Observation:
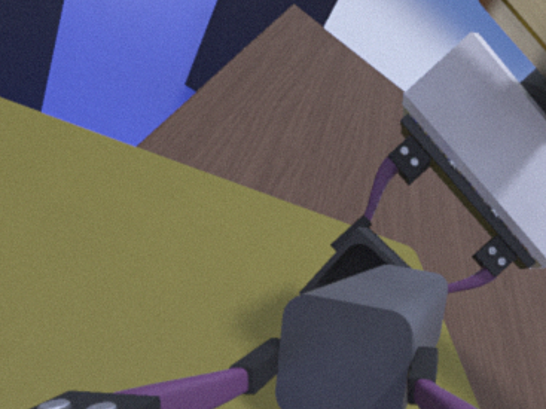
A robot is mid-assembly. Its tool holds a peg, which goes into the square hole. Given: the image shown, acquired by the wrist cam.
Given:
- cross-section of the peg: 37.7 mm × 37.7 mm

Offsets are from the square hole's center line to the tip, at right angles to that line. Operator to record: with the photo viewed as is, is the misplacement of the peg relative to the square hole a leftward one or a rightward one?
Rightward
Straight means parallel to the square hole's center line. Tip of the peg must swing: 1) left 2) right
1
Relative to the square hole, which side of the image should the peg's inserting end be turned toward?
Left
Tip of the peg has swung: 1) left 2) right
2
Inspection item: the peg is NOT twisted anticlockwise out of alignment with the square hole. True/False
False
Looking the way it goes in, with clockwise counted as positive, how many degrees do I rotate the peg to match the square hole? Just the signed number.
+34
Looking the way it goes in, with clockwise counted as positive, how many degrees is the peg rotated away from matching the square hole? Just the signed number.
-34
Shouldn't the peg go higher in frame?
Yes
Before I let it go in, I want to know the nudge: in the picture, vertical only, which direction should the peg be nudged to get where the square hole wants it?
Up
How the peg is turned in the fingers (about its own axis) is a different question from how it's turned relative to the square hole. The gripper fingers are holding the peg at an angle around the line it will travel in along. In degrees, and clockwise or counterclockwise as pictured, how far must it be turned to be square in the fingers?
7 degrees, counterclockwise
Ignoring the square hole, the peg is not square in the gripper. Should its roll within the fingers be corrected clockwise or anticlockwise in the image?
Anticlockwise
